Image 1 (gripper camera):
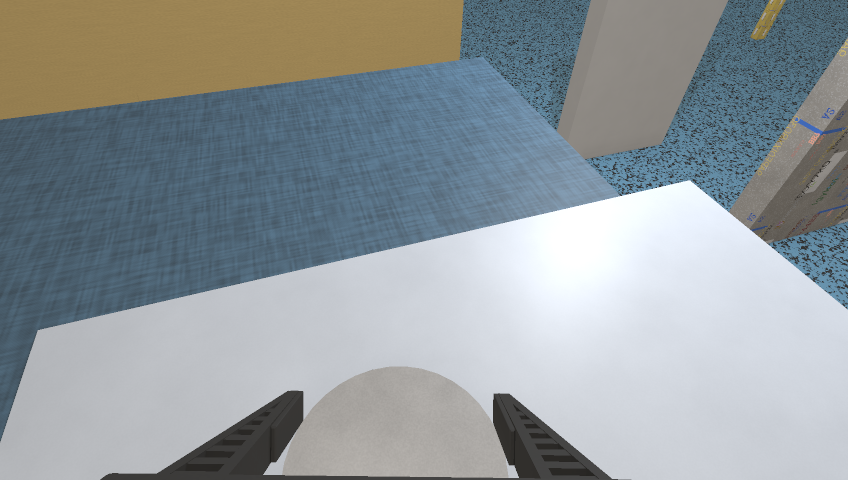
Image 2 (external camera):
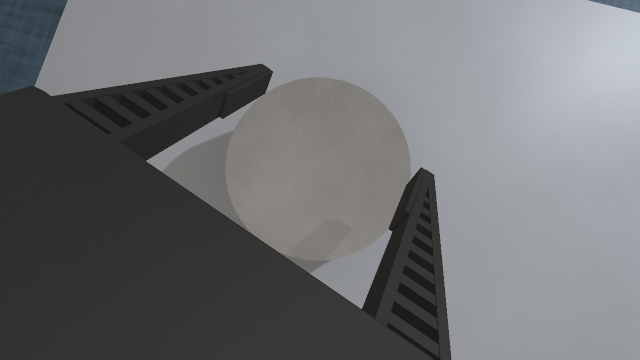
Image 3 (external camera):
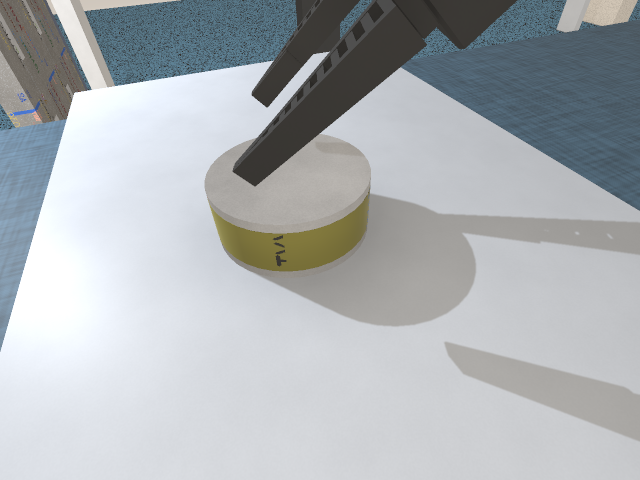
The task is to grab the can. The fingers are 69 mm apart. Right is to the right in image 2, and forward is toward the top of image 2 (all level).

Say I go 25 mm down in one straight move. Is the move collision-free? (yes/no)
no
